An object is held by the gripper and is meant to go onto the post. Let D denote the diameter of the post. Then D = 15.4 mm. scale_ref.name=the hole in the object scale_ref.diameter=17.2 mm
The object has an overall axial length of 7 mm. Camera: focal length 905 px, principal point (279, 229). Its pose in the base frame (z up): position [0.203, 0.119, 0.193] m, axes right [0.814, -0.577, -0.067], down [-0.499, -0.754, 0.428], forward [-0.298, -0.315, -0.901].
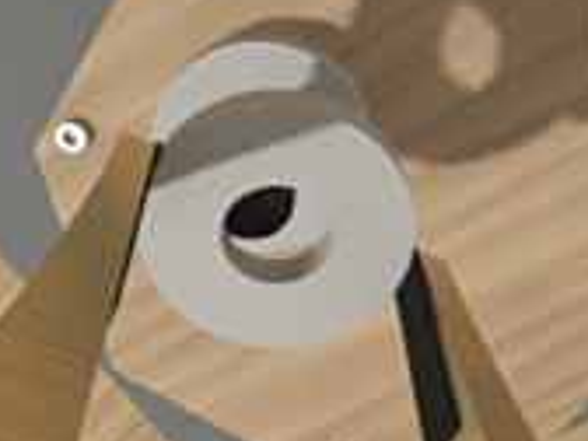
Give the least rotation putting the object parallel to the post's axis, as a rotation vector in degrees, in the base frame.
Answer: [-6, -1, 0]

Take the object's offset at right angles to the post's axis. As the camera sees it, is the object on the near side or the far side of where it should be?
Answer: the near side

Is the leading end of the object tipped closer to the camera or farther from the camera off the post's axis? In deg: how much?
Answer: Closer, 3.7°

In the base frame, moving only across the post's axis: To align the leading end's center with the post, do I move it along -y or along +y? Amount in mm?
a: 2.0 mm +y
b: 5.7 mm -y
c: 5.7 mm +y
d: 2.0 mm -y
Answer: a

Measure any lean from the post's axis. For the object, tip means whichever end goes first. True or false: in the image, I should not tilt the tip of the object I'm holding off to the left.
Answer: True

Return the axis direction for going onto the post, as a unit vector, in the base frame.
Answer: [0.00, 0.00, -1.00]

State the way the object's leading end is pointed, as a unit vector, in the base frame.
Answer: [-0.01, 0.10, -0.99]
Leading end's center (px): (276, 213)
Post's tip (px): (249, 198)
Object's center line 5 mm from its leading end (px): (276, 229)
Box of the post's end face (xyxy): [203, 155, 295, 240]
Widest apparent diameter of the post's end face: 92 px
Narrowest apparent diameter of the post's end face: 83 px
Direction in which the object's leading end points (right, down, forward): [0.00, -0.50, 0.87]
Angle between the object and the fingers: 0.0°
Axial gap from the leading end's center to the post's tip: 8.1 mm
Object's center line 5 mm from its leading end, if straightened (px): (274, 227)
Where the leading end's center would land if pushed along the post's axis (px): (280, 193)
